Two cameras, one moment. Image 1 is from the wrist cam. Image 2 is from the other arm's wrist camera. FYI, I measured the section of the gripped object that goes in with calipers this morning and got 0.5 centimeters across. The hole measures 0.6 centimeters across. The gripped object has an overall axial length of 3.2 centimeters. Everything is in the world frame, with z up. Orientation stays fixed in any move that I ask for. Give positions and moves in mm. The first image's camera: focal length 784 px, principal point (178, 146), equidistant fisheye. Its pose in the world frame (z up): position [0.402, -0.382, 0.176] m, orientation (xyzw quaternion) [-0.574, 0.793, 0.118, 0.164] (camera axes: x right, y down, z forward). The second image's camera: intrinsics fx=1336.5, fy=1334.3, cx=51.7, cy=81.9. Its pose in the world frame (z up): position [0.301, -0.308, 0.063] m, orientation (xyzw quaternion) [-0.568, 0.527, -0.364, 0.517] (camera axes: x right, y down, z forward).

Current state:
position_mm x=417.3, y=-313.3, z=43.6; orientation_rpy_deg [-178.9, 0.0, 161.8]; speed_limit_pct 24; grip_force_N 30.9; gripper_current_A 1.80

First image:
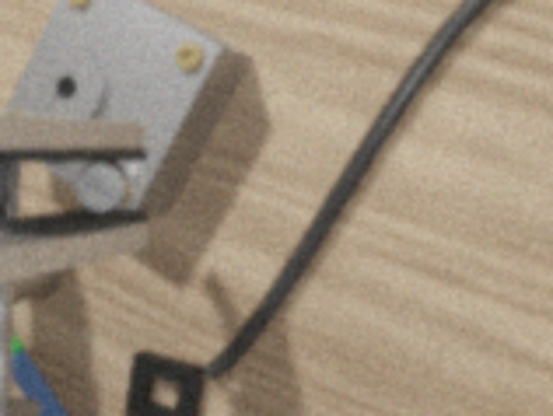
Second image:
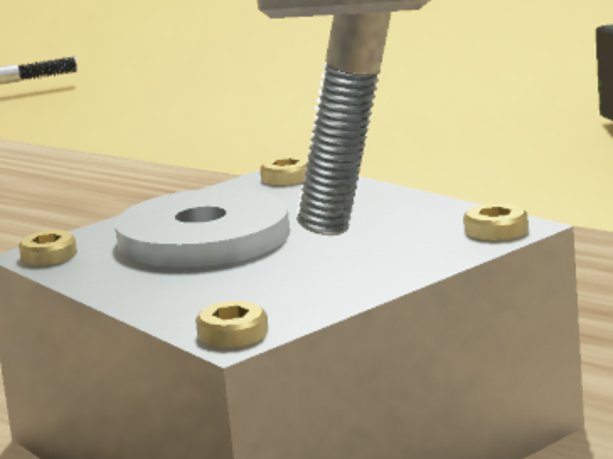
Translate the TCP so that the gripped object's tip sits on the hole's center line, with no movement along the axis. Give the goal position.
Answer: x=443.4, y=-299.4, z=43.6
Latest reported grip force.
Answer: 30.9 N
